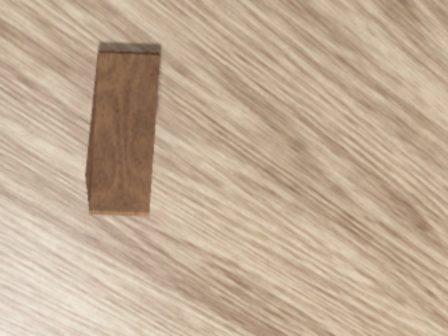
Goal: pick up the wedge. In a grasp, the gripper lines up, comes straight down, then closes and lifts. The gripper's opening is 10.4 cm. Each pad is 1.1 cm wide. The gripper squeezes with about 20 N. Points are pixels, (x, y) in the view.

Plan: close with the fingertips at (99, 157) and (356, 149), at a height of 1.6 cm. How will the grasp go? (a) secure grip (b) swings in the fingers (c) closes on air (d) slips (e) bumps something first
e
